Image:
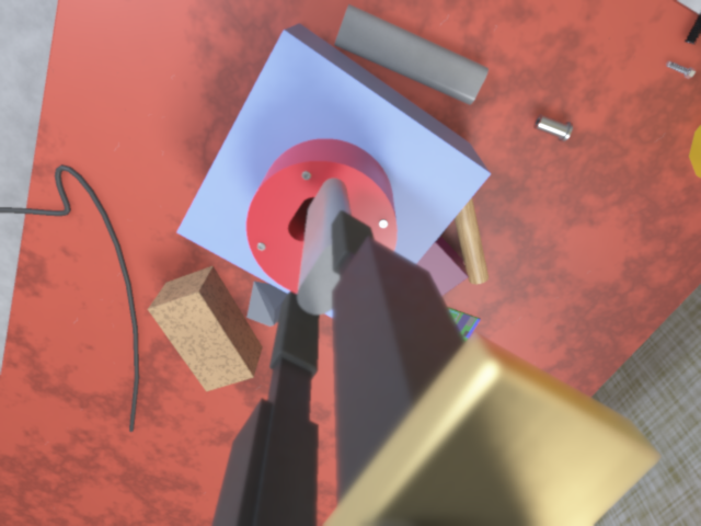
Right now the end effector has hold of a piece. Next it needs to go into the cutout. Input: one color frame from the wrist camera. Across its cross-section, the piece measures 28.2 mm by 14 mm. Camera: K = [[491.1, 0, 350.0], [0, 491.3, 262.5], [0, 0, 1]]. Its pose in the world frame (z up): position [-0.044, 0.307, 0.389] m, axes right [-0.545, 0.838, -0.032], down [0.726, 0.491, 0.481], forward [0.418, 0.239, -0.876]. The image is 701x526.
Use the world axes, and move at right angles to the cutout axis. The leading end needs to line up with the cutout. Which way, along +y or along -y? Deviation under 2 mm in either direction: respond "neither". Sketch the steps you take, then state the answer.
Move right ≈ -8.4 mm, along [-0.33, 0.94, 0.00]
Move farther from the camera ≈ 20.7 mm, along [0.94, 0.33, 0.00]
y: -8.4 × 0.94 + 20.7 × 0.33 = -1.1 mm
Final answer: neither

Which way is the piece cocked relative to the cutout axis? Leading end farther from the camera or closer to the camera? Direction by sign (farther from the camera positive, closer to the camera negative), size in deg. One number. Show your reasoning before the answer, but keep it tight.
If it were straight, the piece would be seen about 22° from end-on
It's seen about 14° from end-on
Its tail end leans 22 - 14 = 8° closer to the camera, so its leading end points farther from the camera
Final answer: 8

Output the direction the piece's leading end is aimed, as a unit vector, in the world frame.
[0.15, 0.01, -0.99]

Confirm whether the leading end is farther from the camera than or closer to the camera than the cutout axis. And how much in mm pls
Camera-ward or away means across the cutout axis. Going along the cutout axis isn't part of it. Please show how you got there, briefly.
Leading end at [327, 201], cutout at [307, 219]
Gap along the axis ≈ 16.4 mm
Pushed straight in, it lands at [329, 191]
Its miss has a component of 32.9 px closer to the camera
Scale that way ≈ 1.59 px/mm
Offset = 32.9 / 1.59 = 20.7 mm
Final answer: 20.7 mm closer

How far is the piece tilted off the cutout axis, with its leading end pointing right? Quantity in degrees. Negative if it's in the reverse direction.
-2

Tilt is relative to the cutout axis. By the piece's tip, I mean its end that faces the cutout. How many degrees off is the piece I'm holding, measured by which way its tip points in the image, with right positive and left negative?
-2°

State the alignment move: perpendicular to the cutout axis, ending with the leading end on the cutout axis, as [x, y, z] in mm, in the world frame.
[22.3, -1.2, 0.0]

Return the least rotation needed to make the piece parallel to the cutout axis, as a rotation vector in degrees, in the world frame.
[0, 9, 0]

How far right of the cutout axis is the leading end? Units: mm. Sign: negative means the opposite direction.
8.4

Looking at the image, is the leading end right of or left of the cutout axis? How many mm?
8.4 mm right

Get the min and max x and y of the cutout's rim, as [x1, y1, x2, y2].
[287, 196, 328, 241]

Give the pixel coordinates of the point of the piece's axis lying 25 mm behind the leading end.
[327, 214]

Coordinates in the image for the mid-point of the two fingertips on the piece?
[325, 267]

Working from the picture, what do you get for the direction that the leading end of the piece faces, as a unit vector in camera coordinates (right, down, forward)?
[-0.05, -0.36, 0.93]

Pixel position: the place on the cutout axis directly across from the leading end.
[304, 231]

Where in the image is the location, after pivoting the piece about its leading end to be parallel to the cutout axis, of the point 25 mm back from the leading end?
[323, 220]
